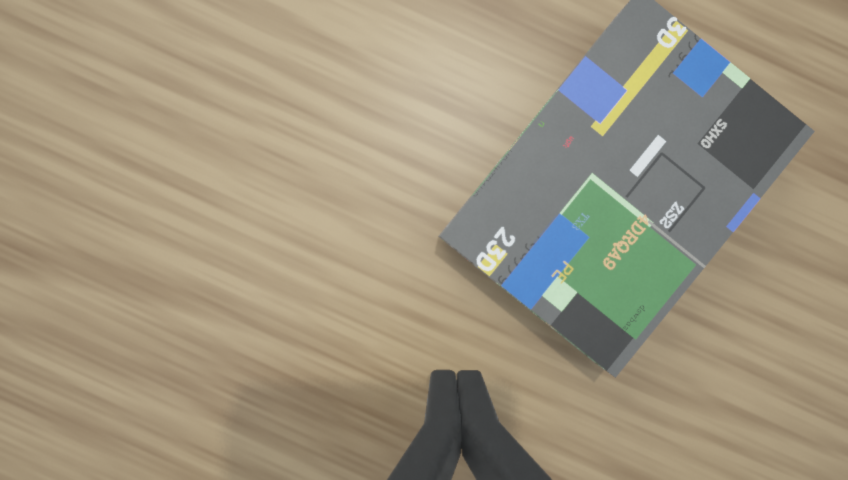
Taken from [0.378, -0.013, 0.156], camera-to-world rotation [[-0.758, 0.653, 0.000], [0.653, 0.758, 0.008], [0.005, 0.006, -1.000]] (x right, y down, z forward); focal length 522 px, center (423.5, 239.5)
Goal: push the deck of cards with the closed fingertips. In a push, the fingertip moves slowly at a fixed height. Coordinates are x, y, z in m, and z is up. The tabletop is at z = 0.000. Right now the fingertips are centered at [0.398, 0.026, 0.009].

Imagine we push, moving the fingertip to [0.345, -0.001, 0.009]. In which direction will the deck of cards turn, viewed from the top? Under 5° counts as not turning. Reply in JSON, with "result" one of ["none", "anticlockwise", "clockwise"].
{"result": "clockwise"}
